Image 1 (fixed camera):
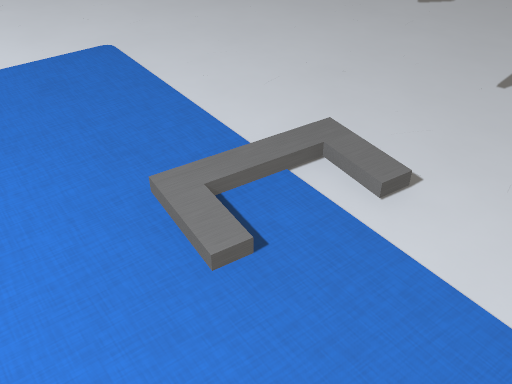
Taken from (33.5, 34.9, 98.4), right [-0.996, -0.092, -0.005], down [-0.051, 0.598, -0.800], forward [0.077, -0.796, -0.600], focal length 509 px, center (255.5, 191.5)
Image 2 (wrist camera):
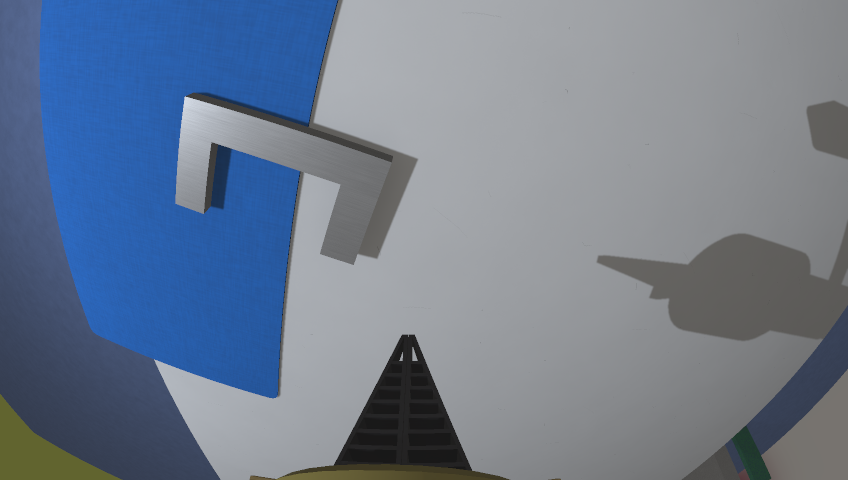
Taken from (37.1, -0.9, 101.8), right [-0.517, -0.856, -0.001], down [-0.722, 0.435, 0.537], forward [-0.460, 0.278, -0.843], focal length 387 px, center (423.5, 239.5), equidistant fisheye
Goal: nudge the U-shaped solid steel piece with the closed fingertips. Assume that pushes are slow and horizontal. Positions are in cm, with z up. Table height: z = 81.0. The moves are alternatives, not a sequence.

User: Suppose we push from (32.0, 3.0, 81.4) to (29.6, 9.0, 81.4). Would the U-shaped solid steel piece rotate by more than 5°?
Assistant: Yes

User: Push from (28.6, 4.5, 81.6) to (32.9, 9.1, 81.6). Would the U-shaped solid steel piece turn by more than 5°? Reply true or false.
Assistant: false

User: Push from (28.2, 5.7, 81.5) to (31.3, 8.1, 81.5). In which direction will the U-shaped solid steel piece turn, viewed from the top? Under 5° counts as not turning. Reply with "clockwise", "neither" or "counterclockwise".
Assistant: neither

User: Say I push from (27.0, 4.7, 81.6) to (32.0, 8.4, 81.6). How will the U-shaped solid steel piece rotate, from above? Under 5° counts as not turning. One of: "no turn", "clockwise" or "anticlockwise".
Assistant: no turn

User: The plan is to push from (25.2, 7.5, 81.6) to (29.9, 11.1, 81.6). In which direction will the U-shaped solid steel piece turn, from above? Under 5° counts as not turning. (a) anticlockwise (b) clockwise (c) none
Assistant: b

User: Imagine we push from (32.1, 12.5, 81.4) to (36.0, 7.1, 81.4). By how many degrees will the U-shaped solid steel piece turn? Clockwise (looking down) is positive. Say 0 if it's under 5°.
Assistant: -20
